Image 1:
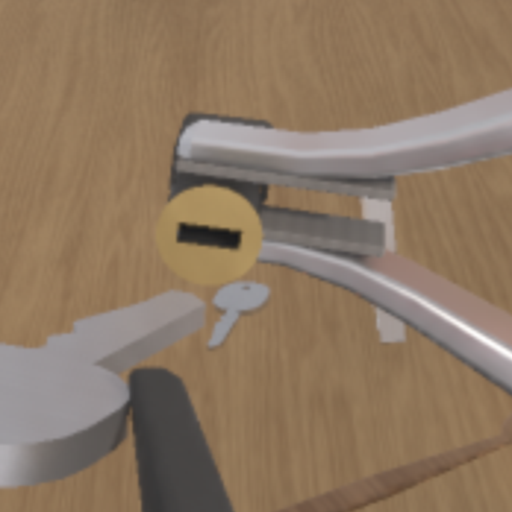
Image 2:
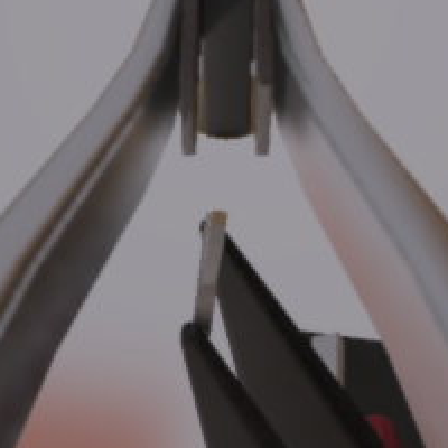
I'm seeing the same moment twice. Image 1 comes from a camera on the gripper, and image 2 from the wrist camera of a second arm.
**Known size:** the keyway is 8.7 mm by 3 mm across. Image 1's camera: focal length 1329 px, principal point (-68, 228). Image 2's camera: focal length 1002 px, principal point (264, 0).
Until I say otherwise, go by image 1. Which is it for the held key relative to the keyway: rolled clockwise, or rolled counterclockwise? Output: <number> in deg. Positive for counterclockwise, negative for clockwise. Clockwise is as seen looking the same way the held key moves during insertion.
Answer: 5

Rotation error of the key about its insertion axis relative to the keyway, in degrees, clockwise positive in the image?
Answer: -5

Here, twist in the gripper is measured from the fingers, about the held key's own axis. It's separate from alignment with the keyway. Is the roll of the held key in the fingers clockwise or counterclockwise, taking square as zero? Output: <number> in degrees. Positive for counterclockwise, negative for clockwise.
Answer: -3

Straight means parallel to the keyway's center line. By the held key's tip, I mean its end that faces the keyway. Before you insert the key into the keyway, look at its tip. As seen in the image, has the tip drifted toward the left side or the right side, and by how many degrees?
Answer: The right side, 21 degrees

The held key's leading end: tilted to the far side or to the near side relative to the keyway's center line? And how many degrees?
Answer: Far side, 2°

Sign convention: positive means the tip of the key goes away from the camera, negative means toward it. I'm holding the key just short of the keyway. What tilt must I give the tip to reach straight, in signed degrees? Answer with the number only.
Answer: -2

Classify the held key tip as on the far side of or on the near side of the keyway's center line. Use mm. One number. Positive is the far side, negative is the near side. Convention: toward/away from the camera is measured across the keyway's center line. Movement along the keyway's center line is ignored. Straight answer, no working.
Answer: -0.9

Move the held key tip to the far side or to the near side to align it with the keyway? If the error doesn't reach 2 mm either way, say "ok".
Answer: ok

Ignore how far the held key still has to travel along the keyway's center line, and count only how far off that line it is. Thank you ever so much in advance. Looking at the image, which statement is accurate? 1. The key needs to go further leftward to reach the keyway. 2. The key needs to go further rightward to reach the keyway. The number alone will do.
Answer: 2

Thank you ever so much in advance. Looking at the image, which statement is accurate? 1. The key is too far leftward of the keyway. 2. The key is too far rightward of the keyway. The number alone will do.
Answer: 1

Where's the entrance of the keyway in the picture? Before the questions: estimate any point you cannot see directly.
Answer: (208, 236)

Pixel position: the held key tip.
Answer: (181, 302)

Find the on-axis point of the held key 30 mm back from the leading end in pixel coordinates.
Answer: (53, 368)

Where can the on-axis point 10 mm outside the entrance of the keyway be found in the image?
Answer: (204, 259)

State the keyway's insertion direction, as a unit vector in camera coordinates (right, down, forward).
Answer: [0.25, -0.30, 0.92]

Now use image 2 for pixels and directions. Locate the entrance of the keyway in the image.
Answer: (226, 103)

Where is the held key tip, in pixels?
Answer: (218, 218)

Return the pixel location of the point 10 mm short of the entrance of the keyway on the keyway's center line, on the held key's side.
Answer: (225, 147)

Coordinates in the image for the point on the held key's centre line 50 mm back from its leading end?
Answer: (205, 285)

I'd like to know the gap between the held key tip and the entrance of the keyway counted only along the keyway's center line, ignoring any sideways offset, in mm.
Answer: 29.9 mm

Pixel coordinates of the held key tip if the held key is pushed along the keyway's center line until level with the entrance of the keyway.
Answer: (219, 94)

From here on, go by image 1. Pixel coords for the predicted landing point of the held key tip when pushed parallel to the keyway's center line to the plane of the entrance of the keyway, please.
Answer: (197, 227)

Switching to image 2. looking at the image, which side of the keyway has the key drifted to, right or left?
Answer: left

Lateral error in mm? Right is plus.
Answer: -1.0 mm
